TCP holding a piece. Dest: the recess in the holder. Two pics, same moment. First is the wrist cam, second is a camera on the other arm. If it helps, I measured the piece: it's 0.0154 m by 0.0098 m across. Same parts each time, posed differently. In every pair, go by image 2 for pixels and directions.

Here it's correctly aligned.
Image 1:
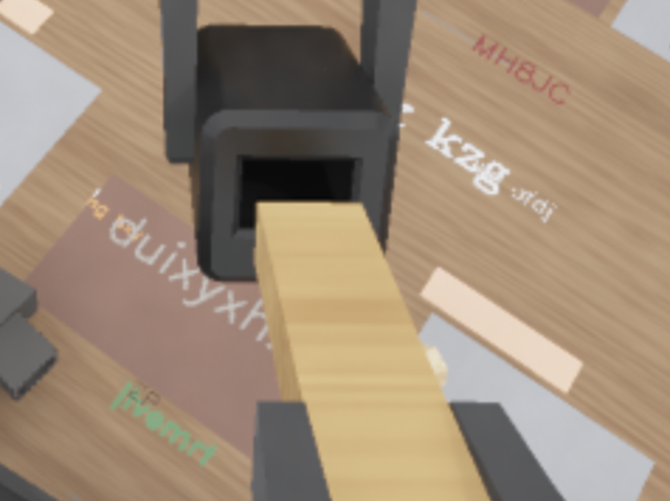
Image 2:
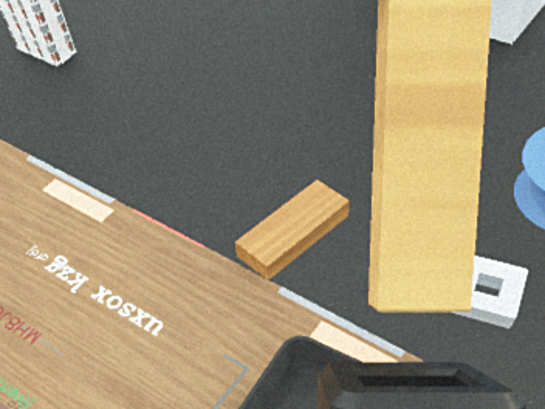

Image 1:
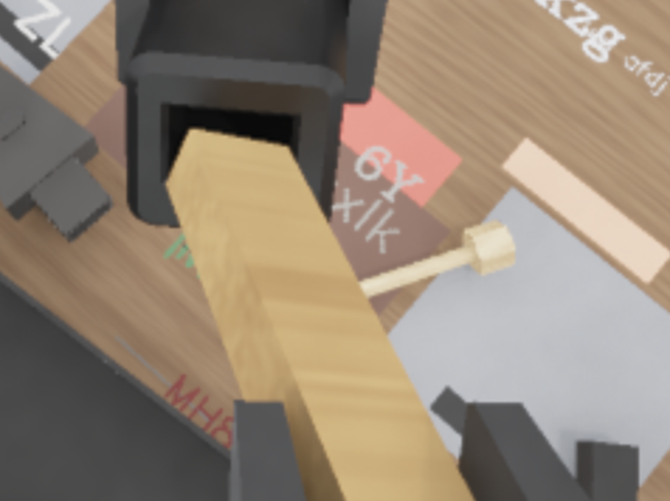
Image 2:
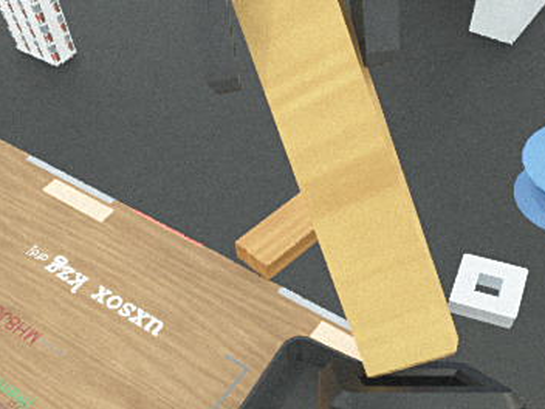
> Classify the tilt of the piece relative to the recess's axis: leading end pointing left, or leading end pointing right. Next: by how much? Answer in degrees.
Right, 21°
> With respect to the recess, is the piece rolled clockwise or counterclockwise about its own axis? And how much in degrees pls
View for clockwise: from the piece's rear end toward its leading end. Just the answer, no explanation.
Clockwise, 20°
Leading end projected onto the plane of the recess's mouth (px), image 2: x=413, y=376

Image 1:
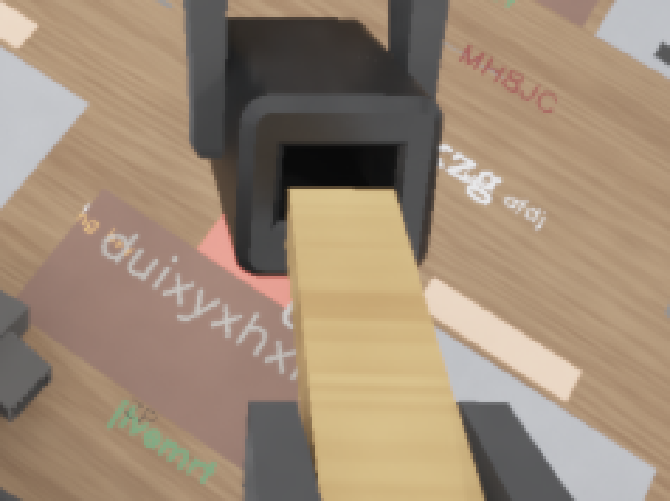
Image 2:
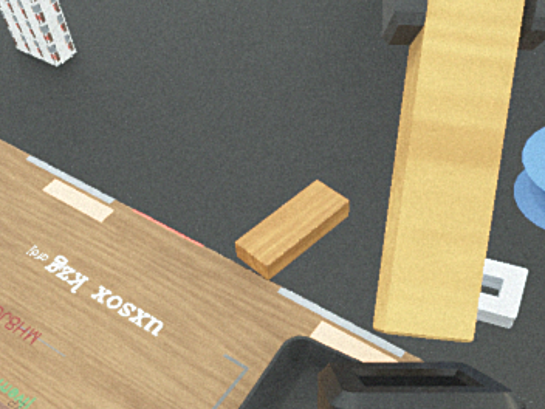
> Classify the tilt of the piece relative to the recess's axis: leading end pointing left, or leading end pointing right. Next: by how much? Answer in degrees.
Left, 5°
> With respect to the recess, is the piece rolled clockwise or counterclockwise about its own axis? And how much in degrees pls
Counterclockwise, 1°
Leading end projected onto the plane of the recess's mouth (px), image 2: x=418, y=374

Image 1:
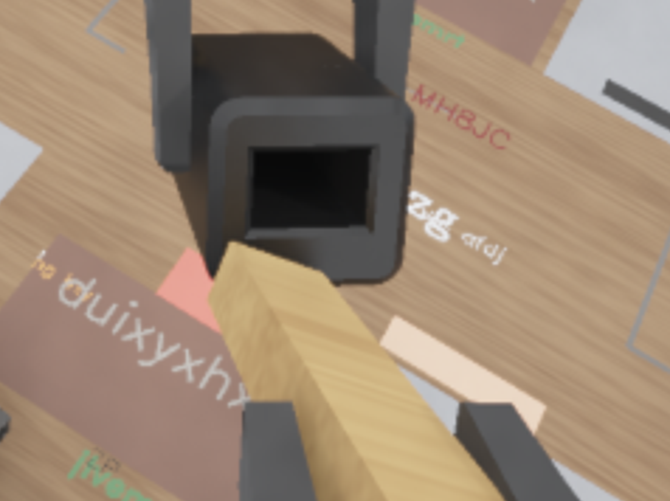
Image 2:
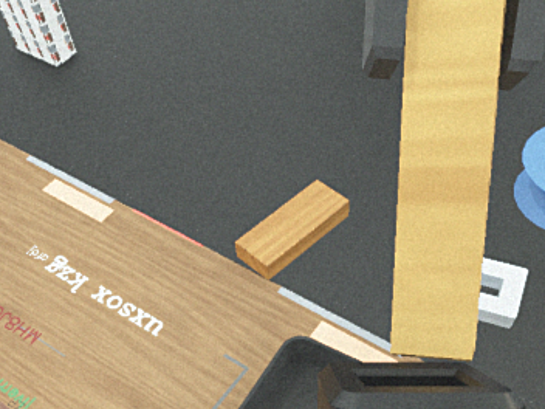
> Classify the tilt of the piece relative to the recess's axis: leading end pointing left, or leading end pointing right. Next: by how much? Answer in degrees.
Left, 1°
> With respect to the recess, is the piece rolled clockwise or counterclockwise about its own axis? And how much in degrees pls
Clockwise, 21°
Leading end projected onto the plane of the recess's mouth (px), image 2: x=432, y=362

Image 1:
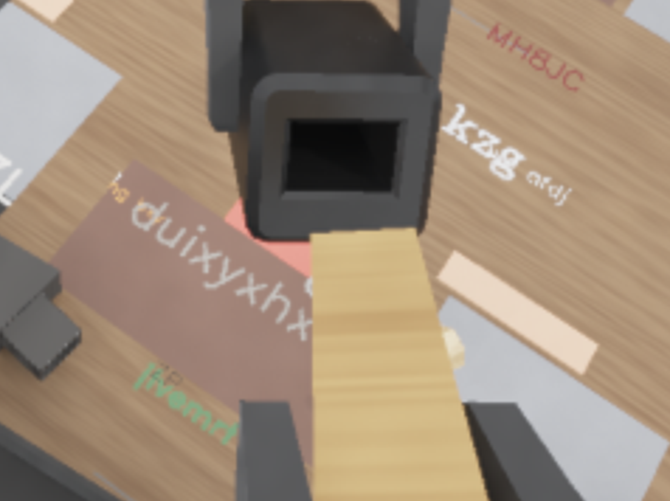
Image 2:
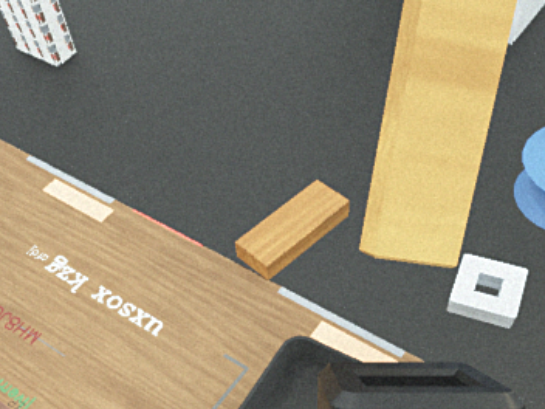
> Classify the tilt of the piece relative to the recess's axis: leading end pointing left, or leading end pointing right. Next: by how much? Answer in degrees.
Left, 9°
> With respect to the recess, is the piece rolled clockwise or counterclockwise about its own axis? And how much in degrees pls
Counterclockwise, 8°
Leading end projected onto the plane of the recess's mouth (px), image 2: x=401, y=368
